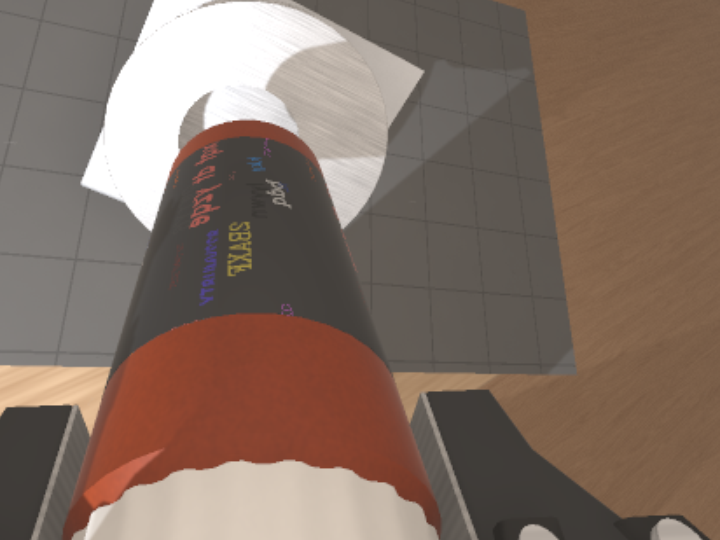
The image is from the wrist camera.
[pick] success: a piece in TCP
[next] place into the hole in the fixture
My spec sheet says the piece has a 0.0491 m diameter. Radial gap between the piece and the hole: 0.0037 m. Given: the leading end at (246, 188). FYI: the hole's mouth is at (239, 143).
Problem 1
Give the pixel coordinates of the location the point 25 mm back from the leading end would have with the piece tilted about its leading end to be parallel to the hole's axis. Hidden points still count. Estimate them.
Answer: (246, 232)
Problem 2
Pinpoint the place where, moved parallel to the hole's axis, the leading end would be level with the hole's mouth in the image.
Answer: (244, 122)
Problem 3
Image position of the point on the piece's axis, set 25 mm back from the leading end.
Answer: (247, 236)
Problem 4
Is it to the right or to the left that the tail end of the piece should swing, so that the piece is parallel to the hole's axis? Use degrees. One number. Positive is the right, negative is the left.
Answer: 0
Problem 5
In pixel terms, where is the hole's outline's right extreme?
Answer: (299, 143)
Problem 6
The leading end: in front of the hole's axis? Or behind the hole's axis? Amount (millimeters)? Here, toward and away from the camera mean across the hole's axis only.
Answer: 10.6 mm in front
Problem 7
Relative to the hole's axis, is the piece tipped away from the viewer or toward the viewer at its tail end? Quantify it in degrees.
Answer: 4 deg away
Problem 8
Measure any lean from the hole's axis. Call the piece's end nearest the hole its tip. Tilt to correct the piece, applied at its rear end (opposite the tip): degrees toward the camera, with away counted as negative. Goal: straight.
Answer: 4°
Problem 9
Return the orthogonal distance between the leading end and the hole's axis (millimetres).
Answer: 11.0
